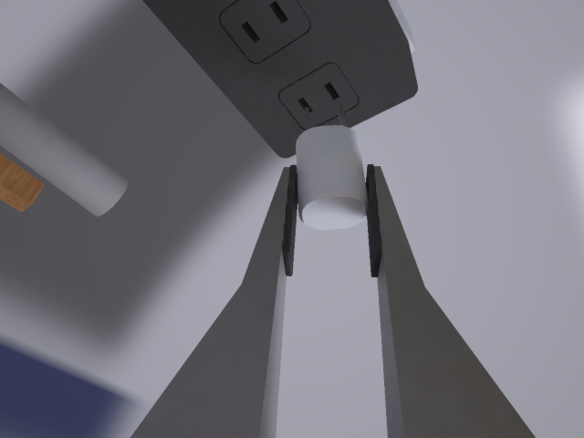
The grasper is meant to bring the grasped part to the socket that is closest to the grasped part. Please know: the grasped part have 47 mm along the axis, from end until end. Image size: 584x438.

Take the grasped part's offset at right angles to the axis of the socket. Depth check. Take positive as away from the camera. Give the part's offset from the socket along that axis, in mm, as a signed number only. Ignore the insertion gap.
-2
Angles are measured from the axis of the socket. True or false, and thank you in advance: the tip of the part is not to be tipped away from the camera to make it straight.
False
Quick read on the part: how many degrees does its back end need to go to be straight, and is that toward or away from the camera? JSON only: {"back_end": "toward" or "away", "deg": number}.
{"back_end": "toward", "deg": 9}
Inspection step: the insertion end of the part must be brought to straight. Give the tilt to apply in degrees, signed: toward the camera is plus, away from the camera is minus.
-9°
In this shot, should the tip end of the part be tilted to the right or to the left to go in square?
It should be tilted to the right.
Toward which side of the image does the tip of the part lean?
Left
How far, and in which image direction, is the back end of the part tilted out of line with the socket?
7° to the right
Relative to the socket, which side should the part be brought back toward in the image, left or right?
Left
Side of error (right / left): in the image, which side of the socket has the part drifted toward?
Right
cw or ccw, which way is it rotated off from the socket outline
cw
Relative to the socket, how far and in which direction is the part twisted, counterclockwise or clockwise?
It's twisted 31° clockwise.
